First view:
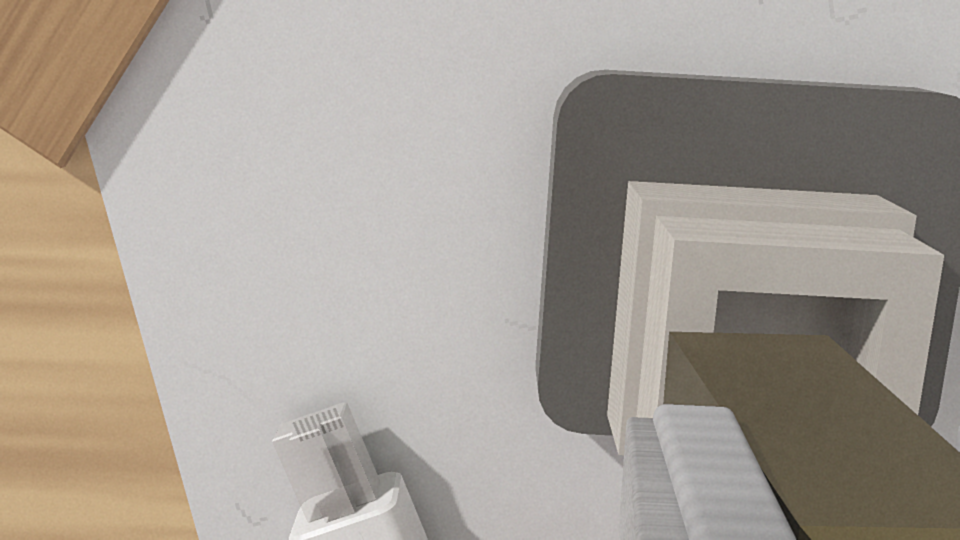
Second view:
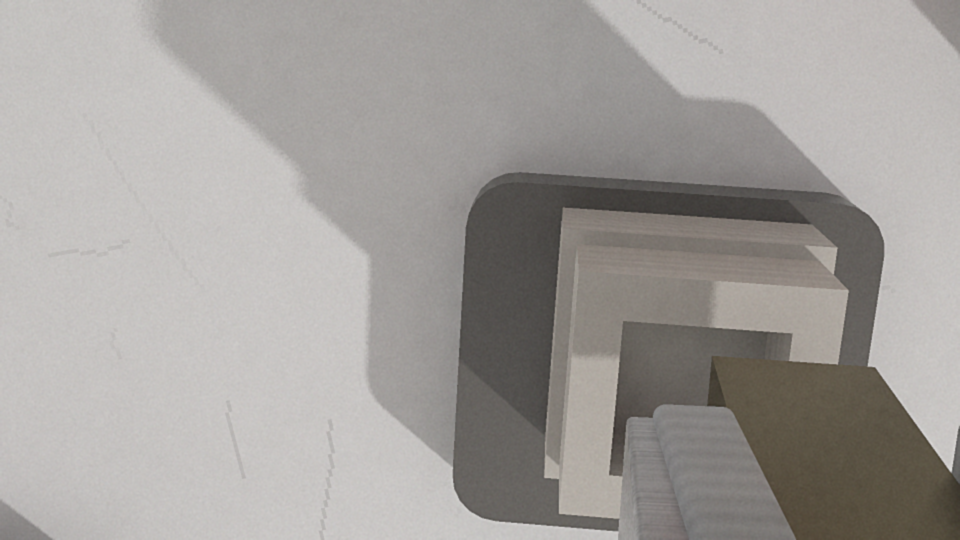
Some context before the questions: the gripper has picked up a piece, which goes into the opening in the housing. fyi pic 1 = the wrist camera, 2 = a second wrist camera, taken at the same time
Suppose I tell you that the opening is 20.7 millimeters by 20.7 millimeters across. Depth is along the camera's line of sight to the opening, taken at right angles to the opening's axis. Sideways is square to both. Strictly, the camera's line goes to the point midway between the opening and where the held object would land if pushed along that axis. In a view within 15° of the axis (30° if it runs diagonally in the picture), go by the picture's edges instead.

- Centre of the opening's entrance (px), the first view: [792, 375]
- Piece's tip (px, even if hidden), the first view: [739, 406]
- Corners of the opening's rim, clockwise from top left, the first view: [718, 290], [887, 299], [863, 457], [700, 448]
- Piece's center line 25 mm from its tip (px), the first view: [809, 504]
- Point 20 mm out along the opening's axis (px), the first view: [843, 439]
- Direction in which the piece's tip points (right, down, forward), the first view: [-0.03, -0.24, 0.97]
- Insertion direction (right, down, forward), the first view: [0.01, -0.24, 0.97]
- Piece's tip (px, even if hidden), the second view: [783, 433]
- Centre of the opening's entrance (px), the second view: [698, 406]
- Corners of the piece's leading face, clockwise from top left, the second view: [717, 360], [866, 370], [848, 504], [704, 493]
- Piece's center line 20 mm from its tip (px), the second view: [815, 511]
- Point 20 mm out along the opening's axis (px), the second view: [721, 473]
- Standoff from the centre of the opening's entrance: 9.3 mm
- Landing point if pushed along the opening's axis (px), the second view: [768, 404]
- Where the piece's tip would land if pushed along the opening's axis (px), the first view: [722, 378]
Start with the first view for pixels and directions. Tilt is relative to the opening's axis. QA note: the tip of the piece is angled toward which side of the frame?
Left
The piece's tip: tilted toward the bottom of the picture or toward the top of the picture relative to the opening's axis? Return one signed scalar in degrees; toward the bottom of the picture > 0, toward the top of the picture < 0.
0
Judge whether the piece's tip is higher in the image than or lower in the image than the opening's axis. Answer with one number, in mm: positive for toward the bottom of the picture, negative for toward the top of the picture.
0.5
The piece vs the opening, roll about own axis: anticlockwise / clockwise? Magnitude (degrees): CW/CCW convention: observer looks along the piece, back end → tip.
Anticlockwise, 1°
